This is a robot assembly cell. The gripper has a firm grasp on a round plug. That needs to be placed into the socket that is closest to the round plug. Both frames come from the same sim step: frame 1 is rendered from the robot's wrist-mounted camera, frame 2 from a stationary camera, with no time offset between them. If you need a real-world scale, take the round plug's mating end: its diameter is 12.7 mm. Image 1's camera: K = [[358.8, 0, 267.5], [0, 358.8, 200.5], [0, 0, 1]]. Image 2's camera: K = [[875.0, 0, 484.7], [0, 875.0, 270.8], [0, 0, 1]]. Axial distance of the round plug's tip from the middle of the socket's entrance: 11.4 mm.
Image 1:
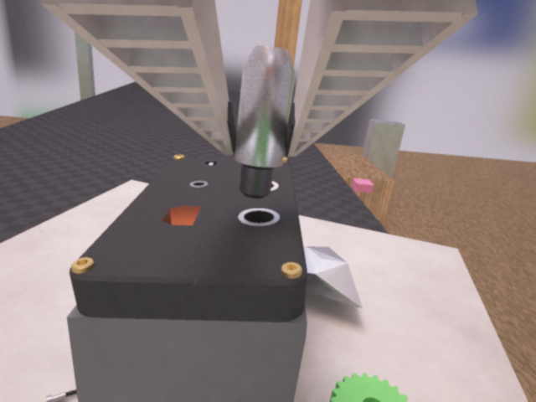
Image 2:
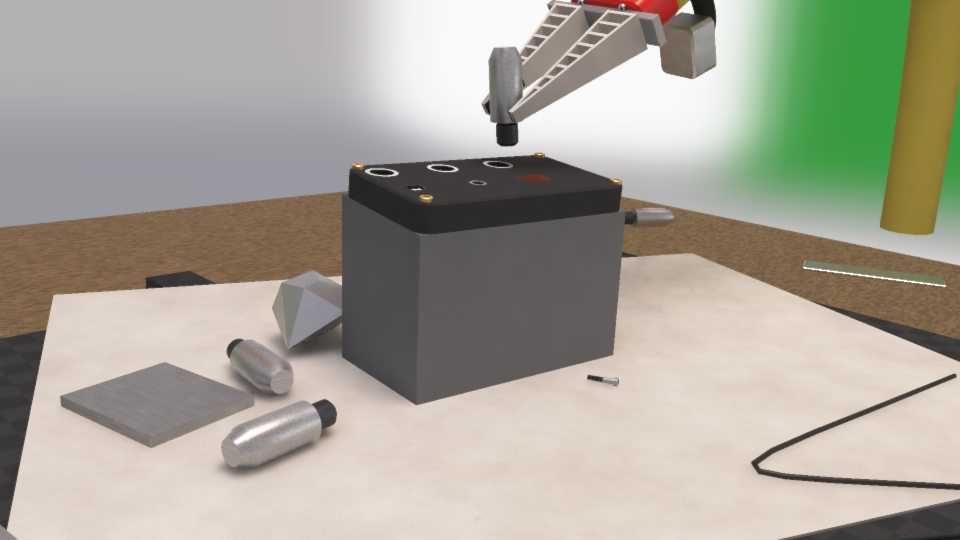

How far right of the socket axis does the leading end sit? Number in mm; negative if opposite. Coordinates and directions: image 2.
+4
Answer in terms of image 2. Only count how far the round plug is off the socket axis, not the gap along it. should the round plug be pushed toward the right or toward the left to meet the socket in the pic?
toward the left
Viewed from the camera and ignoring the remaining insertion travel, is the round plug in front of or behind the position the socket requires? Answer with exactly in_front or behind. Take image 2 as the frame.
behind
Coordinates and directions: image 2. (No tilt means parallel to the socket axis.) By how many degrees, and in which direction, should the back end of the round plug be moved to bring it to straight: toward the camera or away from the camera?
1.5°, toward the camera
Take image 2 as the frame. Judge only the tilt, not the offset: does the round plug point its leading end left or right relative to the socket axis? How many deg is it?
Right, 7.6 degrees
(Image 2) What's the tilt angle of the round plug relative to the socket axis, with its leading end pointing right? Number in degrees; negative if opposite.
+7.6
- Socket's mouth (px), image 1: [259, 216]
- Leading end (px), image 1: [254, 195]
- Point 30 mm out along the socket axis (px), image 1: [259, 147]
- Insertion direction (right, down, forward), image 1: [-0.02, 0.92, 0.38]
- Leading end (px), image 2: [507, 145]
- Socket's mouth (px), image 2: [498, 164]
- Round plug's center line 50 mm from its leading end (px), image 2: [505, 56]
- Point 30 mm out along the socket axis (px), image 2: [503, 112]
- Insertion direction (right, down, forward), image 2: [-0.10, 0.94, 0.33]
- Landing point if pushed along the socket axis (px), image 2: [505, 164]
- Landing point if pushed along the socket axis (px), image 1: [254, 220]
